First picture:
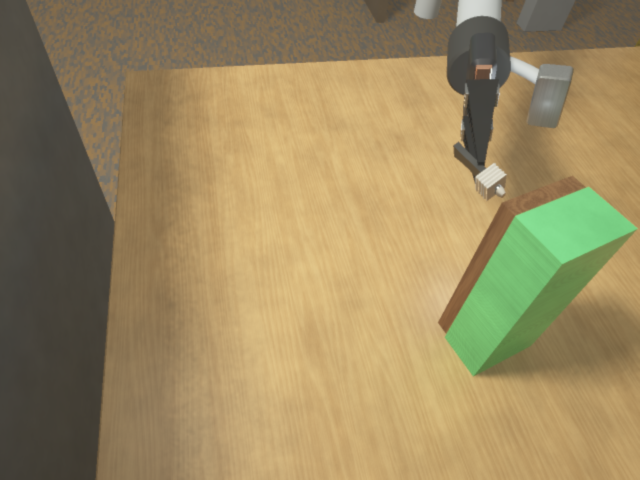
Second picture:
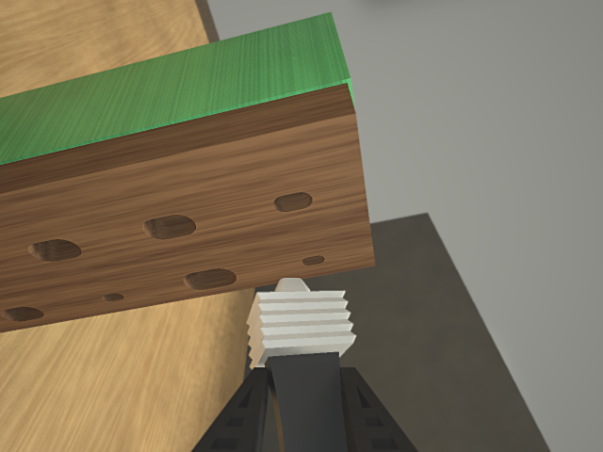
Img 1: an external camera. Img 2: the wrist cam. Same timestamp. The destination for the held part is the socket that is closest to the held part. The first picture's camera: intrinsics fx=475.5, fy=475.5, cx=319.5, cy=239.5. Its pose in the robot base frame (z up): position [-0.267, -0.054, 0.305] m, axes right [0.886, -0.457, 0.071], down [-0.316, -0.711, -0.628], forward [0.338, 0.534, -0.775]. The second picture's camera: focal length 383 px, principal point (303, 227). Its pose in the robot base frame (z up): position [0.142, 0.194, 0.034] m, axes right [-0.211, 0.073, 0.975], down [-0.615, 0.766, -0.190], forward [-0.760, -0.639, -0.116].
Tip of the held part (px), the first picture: (503, 195)
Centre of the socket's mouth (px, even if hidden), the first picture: (534, 206)
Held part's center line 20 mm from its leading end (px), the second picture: (299, 339)
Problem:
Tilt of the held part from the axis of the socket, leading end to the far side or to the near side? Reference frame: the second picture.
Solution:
Near side
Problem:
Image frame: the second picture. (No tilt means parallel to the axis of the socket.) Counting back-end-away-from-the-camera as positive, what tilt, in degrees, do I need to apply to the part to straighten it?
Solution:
-4 degrees
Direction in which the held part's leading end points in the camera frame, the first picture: [0.52, 0.72, -0.45]
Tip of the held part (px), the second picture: (290, 280)
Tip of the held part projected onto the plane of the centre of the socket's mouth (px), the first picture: (522, 213)
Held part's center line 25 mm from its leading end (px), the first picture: (484, 176)
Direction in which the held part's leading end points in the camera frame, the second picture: [-0.15, -0.80, 0.58]
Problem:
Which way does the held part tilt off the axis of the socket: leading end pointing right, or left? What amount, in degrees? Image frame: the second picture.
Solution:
5° left
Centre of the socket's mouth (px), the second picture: (292, 202)
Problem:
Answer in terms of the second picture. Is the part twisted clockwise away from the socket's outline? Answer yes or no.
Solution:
Yes
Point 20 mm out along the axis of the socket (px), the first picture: (518, 191)
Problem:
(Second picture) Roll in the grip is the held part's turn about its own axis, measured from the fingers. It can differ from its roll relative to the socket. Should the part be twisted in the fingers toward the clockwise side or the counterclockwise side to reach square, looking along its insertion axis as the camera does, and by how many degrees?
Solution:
the counterclockwise side, 15 degrees
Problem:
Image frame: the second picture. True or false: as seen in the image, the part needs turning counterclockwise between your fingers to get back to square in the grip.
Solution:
True
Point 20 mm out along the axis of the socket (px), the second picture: (296, 248)
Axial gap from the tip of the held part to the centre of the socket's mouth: 24 mm
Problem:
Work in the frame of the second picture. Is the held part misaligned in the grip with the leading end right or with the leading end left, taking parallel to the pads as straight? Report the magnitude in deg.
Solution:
9° left
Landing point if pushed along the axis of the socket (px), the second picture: (286, 225)
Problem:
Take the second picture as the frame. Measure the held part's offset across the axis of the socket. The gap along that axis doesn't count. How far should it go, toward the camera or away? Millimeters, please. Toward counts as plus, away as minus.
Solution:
+12 mm
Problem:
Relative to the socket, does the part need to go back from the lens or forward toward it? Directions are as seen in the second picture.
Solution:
Forward toward the lens, 12 mm.
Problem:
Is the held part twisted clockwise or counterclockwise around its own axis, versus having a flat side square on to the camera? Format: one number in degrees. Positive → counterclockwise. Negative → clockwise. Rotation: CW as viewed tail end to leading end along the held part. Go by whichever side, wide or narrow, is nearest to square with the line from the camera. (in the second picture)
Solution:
-17
